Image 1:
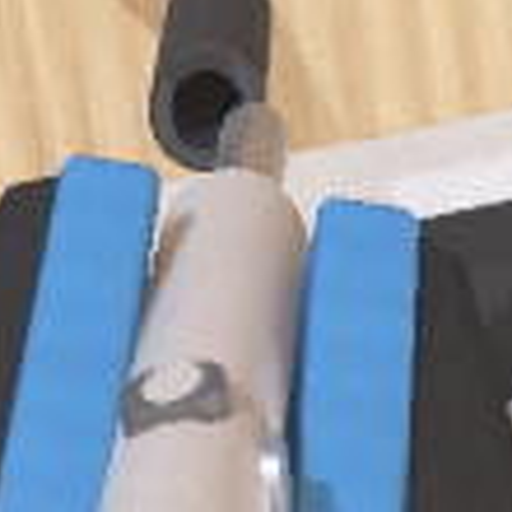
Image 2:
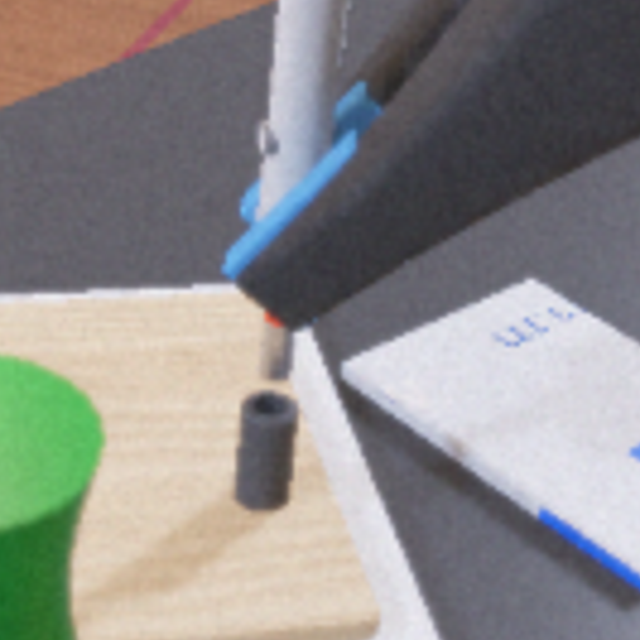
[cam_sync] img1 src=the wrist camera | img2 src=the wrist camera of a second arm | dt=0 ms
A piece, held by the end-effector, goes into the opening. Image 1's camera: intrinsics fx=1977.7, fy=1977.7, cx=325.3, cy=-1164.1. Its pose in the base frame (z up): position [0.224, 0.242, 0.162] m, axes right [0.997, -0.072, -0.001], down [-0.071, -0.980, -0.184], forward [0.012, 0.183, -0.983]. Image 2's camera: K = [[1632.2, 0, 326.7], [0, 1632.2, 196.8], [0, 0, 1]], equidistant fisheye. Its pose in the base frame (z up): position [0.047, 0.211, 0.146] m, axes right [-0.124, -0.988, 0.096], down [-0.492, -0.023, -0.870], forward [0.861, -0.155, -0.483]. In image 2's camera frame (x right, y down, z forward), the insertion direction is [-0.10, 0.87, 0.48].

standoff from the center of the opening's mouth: 2.9 mm
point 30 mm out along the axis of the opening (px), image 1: (169, 386)
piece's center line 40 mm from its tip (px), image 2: (303, 96)
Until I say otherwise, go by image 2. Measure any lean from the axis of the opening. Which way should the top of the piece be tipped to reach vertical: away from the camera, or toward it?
away
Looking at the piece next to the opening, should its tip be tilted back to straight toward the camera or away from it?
Its tip should be tilted back toward the camera.
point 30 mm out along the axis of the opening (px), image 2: (290, 199)
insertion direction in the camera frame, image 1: [0.00, 0.18, 0.98]
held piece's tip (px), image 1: (254, 138)
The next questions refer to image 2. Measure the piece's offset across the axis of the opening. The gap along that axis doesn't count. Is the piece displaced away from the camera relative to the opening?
Yes
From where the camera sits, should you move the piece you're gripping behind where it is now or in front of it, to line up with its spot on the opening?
In front
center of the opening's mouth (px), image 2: (270, 405)
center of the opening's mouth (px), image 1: (206, 110)
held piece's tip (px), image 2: (274, 373)
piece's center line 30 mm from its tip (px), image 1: (200, 432)
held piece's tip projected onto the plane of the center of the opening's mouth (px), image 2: (273, 391)
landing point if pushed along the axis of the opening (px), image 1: (255, 118)
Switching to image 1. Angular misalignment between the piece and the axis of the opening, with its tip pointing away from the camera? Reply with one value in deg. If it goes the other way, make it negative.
0
